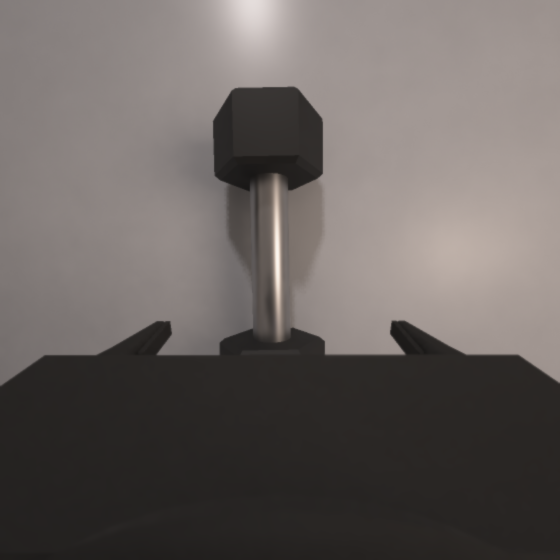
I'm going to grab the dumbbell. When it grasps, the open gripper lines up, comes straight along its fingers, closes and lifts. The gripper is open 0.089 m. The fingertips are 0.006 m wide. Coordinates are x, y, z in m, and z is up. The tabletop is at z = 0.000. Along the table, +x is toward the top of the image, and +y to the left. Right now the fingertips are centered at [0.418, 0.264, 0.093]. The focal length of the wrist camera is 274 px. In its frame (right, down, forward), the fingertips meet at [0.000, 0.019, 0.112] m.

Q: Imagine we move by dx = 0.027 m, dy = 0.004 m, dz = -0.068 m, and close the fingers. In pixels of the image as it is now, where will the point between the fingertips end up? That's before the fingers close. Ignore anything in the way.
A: [274, 262]

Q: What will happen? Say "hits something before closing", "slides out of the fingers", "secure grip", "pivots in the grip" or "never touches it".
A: secure grip

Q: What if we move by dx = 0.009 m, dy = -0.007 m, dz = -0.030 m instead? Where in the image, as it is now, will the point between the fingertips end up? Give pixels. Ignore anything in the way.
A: [295, 296]

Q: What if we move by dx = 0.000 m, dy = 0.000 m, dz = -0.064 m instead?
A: [280, 304]

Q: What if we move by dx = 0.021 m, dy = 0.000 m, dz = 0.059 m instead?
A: [279, 287]

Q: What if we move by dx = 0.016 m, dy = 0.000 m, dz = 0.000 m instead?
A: [280, 287]

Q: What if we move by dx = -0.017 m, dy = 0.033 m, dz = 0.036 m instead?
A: [161, 415]

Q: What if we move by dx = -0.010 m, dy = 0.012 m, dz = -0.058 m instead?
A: [261, 322]

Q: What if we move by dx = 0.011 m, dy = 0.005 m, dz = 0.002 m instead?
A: [269, 301]

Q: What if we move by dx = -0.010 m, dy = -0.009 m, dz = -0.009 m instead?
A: [301, 344]
